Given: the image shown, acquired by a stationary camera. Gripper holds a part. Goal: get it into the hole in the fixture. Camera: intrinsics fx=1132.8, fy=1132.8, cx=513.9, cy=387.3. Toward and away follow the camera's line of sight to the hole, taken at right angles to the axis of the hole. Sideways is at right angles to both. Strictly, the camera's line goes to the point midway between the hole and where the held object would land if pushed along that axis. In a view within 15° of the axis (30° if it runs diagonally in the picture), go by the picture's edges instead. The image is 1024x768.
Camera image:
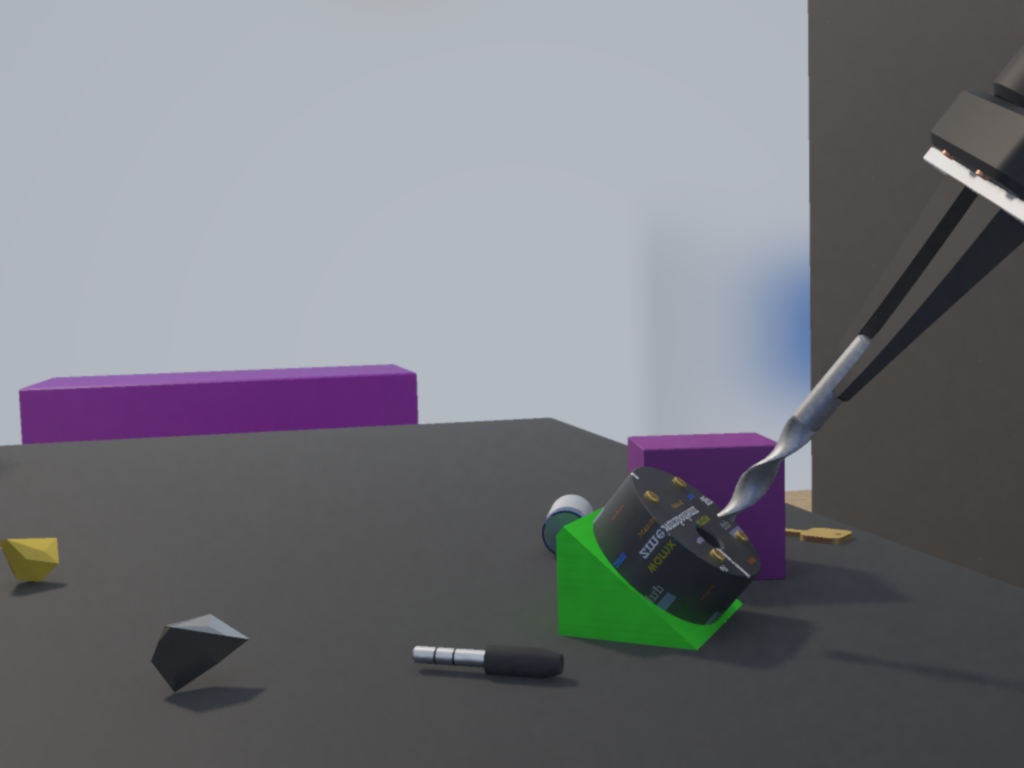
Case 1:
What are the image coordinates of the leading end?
(725, 517)
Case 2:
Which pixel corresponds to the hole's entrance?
(709, 536)
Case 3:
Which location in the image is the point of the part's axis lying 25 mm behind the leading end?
(763, 472)
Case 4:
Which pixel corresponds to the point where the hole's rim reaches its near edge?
(706, 540)
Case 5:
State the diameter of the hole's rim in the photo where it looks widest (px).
32
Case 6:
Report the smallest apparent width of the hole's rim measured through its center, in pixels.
10
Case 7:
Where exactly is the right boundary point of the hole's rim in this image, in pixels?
(722, 546)
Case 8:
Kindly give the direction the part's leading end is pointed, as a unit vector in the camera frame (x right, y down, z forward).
[-0.55, 0.77, 0.33]
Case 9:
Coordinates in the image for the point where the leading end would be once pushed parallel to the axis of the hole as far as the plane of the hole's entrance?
(709, 536)
